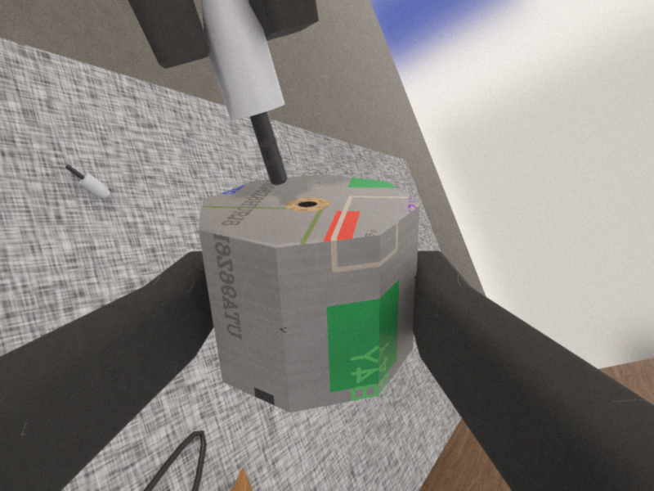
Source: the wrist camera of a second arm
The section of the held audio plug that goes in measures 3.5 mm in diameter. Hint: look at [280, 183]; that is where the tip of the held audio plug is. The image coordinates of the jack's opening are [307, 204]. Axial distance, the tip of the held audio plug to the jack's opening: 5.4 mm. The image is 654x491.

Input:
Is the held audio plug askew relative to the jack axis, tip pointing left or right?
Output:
right
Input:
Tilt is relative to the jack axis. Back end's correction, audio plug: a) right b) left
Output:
a
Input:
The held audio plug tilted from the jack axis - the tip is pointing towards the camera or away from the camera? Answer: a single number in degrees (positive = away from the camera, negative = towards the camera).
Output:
-1
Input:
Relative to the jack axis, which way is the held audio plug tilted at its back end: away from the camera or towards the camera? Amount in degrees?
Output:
1 degree away
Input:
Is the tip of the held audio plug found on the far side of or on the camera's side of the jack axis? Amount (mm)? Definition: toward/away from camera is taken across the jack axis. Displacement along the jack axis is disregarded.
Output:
2 mm to the camera's side
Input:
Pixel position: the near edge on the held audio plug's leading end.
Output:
[279, 184]
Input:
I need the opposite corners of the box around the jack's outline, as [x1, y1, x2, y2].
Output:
[297, 201, 317, 207]
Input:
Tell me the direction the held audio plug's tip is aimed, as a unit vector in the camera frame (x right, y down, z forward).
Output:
[0.26, 0.89, 0.38]
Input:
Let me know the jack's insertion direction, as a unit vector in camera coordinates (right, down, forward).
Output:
[0.04, 0.92, 0.39]
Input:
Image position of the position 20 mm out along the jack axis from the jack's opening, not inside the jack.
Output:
[302, 103]
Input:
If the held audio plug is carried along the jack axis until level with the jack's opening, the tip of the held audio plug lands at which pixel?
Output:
[282, 209]
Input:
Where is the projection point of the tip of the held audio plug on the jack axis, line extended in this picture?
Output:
[306, 178]
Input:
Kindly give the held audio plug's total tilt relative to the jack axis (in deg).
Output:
13
